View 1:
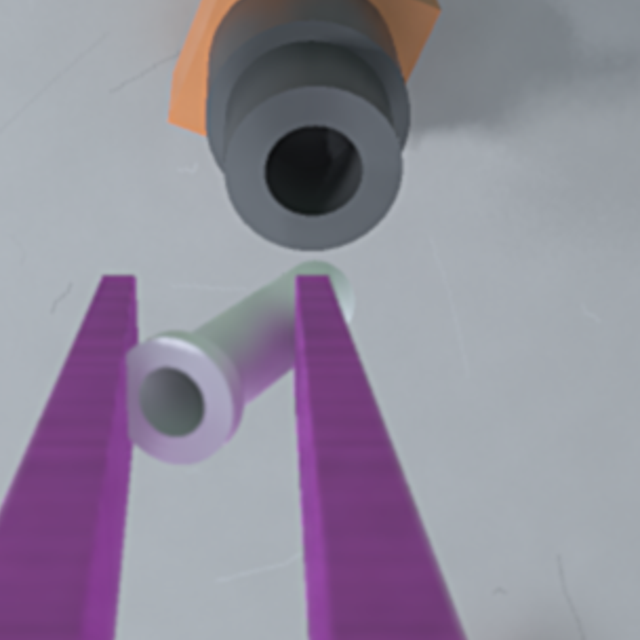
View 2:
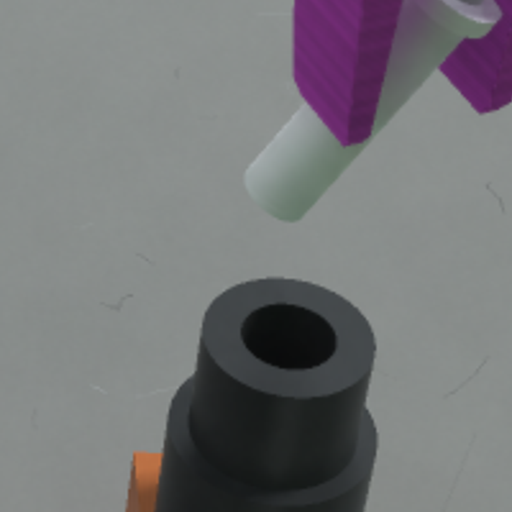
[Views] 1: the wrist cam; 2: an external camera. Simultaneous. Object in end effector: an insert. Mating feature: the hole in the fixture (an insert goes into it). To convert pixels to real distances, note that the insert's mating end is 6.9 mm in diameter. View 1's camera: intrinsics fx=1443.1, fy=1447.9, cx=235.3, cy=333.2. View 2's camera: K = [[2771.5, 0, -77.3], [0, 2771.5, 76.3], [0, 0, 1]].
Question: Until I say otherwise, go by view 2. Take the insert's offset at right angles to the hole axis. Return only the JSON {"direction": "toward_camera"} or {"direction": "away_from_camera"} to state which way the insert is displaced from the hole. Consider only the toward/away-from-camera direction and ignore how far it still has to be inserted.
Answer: {"direction": "away_from_camera"}
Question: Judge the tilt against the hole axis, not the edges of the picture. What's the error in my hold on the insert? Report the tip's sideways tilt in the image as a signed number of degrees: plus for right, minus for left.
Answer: -27°
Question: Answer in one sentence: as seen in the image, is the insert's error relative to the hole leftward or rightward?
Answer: Its error is leftward.
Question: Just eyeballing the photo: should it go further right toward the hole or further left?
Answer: It should go further right.
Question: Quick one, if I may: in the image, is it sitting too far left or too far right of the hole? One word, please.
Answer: left
